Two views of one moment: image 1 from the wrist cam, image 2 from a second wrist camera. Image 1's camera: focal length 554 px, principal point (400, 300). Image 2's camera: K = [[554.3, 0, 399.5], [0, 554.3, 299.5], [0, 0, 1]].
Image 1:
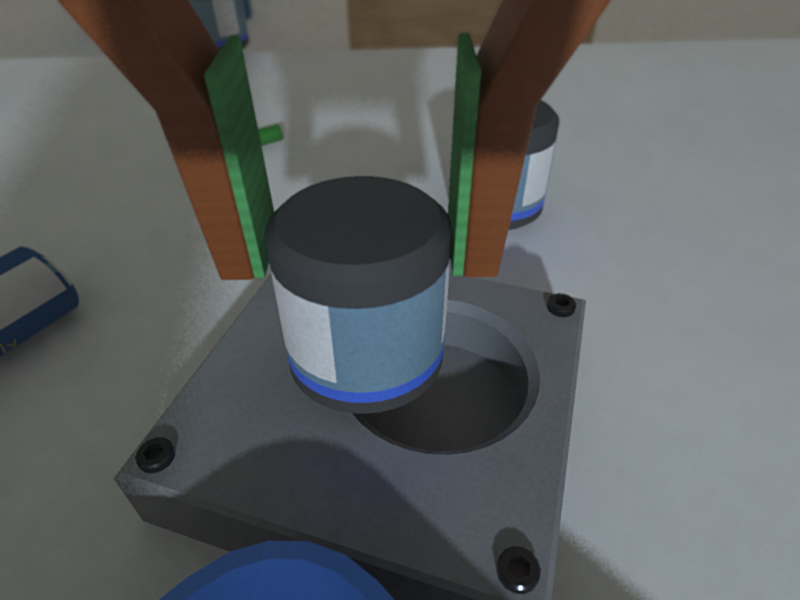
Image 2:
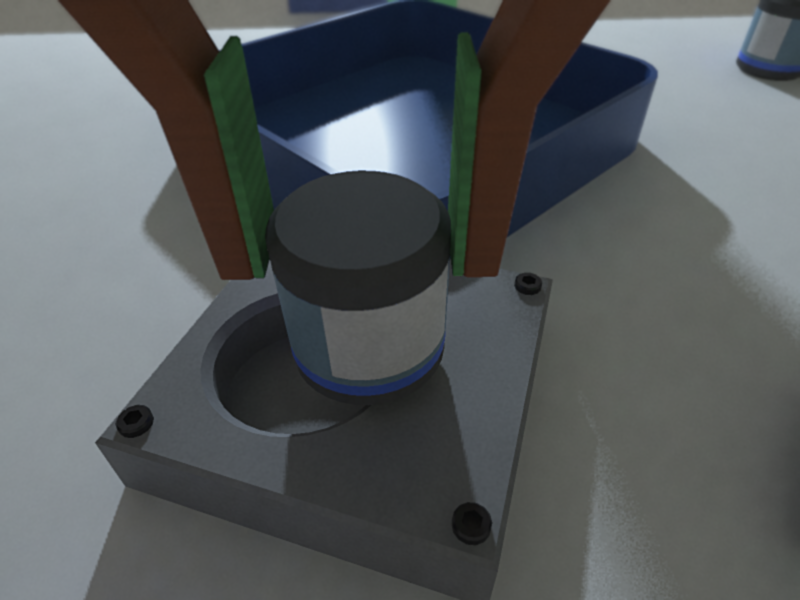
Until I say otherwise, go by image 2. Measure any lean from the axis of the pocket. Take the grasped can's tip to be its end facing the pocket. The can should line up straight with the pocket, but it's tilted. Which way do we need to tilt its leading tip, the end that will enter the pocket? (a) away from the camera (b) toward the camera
b

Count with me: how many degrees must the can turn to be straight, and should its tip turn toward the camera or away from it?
2 degrees, toward the camera.

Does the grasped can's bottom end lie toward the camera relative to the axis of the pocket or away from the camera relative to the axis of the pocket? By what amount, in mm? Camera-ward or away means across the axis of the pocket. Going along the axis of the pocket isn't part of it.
3.2 mm toward

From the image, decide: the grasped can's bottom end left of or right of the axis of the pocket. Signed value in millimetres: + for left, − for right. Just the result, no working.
-14.5

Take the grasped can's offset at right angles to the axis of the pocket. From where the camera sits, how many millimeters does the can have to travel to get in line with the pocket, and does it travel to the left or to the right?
14.5 mm, to the left

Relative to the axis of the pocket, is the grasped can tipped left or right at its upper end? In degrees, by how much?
1° left
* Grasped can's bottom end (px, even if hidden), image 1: (366, 358)
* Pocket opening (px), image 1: (438, 366)
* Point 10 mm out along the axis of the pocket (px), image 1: (440, 333)
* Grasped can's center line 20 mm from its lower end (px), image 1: (362, 283)
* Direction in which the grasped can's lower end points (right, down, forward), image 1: [0.00, 0.76, 0.65]
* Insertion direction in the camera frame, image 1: [0.01, 0.74, 0.68]
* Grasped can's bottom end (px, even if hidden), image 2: (369, 348)
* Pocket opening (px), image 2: (300, 353)
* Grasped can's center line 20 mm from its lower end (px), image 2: (363, 278)
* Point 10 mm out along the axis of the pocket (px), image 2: (294, 320)
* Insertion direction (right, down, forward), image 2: [0.01, 0.73, 0.68]
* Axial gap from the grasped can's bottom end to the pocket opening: 2.1 mm
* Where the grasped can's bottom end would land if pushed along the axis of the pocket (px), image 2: (370, 354)
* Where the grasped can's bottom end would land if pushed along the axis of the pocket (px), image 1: (367, 365)
